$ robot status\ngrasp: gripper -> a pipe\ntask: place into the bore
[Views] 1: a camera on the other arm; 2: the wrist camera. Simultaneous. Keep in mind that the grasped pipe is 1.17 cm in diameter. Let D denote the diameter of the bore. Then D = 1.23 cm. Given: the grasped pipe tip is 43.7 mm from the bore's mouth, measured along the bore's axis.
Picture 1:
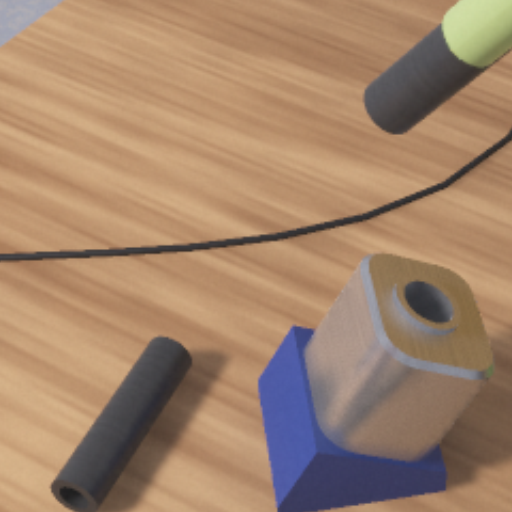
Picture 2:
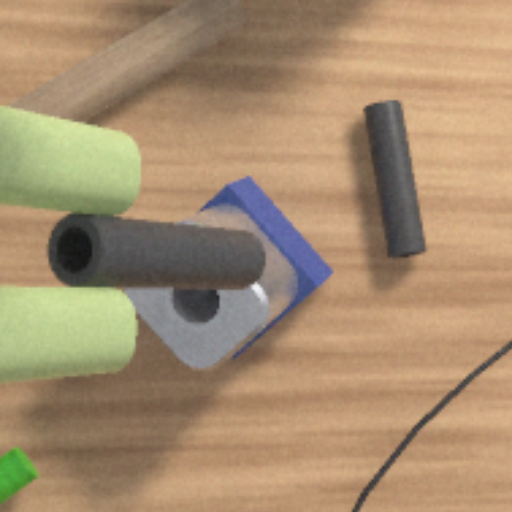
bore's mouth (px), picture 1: (428, 301)
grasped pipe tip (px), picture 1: (389, 107)
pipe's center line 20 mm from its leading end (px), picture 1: (450, 57)
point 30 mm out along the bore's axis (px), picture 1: (497, 204)
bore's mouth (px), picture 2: (195, 300)
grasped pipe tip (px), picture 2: (240, 259)
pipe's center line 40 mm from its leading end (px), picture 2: (98, 251)
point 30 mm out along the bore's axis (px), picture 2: (147, 332)
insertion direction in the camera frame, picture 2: [0.14, -0.22, 0.97]
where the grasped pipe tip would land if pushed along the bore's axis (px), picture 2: (296, 224)
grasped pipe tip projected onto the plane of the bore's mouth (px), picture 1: (293, 262)

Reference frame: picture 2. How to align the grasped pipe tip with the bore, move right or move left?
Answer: left

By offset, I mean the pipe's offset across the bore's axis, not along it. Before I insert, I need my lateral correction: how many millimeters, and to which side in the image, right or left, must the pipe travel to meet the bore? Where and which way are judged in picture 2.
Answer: 26.0 mm, left

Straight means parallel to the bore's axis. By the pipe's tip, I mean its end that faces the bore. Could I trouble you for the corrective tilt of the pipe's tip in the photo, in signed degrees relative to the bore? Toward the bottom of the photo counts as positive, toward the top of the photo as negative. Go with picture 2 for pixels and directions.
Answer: -12°

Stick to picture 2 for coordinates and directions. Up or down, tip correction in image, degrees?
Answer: Up 12°

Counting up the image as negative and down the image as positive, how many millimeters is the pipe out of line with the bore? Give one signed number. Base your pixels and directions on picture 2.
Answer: -19.5 mm

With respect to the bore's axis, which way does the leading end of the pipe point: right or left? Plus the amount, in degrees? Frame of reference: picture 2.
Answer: right, 17°

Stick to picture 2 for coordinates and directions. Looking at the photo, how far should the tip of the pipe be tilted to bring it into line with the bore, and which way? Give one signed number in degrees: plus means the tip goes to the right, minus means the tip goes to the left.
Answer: -17°

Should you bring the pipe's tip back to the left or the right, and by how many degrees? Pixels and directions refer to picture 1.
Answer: The right, 15°

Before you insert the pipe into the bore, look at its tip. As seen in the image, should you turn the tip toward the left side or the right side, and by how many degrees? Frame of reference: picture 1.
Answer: The right side, 15 degrees
